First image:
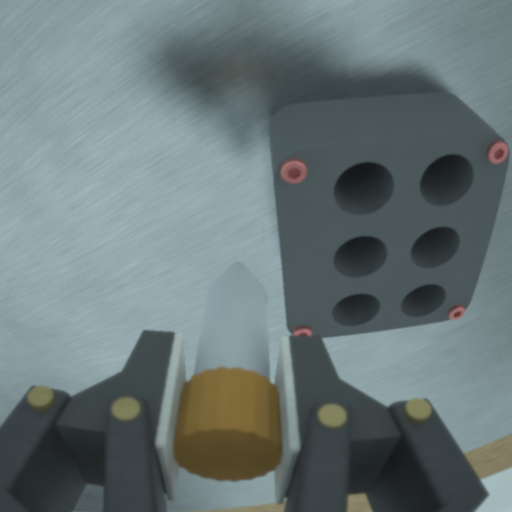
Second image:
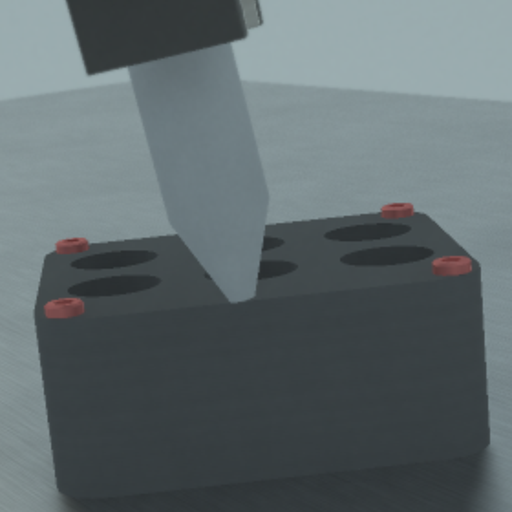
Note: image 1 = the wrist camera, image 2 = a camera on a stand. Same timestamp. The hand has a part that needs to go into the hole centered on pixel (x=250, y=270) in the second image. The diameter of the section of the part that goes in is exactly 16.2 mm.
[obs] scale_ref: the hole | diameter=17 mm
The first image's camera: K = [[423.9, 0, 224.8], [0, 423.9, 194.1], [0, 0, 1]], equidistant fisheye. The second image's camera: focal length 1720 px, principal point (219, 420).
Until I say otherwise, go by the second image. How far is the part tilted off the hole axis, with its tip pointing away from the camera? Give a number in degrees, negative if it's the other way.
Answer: 0
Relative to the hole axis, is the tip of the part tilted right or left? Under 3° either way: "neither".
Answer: Right
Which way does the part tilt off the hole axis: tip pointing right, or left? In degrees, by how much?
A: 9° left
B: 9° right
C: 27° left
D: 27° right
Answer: B
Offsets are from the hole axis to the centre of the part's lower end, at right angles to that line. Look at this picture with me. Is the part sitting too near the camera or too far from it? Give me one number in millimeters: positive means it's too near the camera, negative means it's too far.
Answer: +37.0 mm
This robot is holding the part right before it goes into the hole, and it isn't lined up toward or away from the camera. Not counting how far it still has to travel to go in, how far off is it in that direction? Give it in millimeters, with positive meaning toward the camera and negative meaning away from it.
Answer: +37.0 mm
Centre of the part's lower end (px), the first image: (238, 267)
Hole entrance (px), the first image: (360, 257)
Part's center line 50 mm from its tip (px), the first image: (229, 406)
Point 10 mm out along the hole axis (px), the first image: (367, 280)
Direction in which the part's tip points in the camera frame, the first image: [0.06, -0.42, 0.91]
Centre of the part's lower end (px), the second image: (242, 298)
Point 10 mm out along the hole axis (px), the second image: (245, 215)
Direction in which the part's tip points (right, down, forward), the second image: [0.25, 0.93, 0.27]
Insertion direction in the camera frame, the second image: [0.10, 0.95, 0.28]
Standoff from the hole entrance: 3.3 mm
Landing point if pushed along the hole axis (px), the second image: (244, 318)
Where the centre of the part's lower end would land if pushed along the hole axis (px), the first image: (238, 259)
